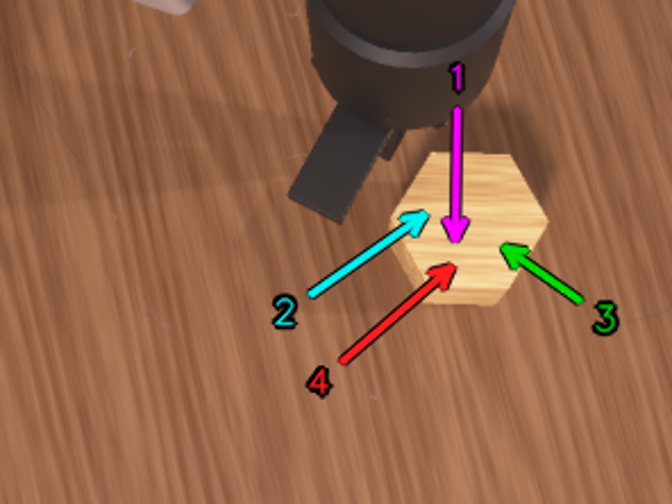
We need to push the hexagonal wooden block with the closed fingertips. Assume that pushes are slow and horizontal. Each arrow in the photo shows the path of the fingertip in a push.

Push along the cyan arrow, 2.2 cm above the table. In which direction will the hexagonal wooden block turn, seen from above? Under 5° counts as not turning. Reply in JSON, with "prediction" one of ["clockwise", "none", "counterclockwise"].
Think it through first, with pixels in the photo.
The push goes from (311, 294) to (423, 215).
In the photo, it goes mostly right.
The center of mass is at (464, 232).
The push's line passes above the center of mass.
Pushing right, above the center of mass, turns it clockwise.
Answer: {"prediction": "clockwise"}
